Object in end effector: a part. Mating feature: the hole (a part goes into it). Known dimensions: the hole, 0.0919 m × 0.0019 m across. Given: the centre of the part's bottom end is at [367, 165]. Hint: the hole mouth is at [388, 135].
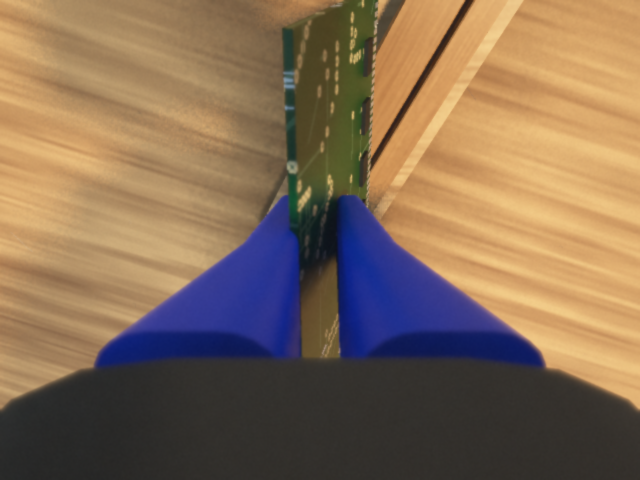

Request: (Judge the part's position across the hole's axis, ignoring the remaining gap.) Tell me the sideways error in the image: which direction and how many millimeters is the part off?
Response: Left, 5 mm
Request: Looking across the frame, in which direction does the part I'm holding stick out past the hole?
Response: To the left.
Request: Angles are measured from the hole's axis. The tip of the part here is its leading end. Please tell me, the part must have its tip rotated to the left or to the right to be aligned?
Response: To the left.
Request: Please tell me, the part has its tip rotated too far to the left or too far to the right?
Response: Too far to the right.
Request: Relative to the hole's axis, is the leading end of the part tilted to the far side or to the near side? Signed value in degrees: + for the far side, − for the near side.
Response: -1
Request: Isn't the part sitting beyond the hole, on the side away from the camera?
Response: Yes
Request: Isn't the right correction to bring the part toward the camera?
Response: Yes
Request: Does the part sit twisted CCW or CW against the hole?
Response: It sits twisted 27° CCW.
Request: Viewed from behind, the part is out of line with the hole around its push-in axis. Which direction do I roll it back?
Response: Clockwise
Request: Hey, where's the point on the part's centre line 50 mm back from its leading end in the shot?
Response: [320, 254]
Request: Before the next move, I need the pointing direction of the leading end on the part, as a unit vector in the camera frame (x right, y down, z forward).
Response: [0.27, -0.49, 0.83]
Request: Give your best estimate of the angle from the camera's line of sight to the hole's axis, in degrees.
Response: 18°
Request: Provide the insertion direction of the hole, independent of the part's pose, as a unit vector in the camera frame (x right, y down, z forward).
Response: [0.13, -0.49, 0.86]
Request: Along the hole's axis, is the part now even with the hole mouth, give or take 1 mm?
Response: No
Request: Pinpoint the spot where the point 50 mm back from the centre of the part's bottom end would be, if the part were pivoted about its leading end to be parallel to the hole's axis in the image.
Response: [355, 255]
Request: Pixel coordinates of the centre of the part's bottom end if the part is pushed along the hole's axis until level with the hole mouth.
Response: [369, 151]
